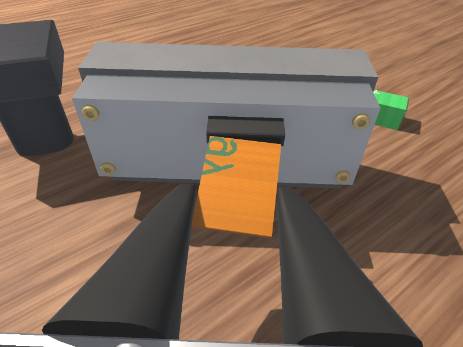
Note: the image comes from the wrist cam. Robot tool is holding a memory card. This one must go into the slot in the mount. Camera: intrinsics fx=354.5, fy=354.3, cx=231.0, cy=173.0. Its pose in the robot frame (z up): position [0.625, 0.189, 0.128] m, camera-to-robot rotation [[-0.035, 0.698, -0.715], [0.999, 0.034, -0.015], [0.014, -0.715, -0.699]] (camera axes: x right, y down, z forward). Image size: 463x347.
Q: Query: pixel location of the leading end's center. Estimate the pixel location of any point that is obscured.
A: [245, 141]

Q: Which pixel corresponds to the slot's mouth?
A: [245, 139]

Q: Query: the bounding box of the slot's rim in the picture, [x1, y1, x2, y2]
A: [209, 135, 281, 143]

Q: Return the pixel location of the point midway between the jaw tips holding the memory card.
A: [236, 190]

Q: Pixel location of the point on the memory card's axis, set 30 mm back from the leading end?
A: [232, 226]

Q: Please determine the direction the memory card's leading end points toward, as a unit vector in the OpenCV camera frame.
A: [0.15, -0.88, 0.44]

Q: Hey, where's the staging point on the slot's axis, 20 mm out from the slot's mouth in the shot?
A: [245, 180]

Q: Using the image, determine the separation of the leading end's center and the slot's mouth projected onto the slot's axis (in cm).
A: 0.3 cm

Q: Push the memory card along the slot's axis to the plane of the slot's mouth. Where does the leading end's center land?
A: [245, 134]

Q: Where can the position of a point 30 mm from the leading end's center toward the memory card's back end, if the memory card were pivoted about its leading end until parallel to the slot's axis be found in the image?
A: [244, 210]

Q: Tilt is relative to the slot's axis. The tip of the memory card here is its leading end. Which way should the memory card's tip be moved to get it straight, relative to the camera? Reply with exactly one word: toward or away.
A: away

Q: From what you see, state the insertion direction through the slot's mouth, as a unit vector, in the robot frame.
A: [-1.00, 0.00, 0.00]

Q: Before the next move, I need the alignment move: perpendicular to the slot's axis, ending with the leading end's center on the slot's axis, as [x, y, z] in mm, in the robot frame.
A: [0.0, 0.1, -2.0]

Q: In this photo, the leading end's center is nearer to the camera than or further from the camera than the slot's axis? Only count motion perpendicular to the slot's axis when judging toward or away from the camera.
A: nearer
